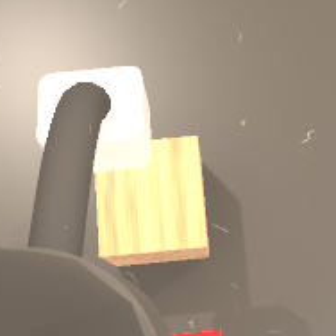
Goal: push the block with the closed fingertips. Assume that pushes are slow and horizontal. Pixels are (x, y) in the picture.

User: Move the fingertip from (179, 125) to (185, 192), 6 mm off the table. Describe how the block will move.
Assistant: It slides, and turns clockwise by about 15° (seen from above).
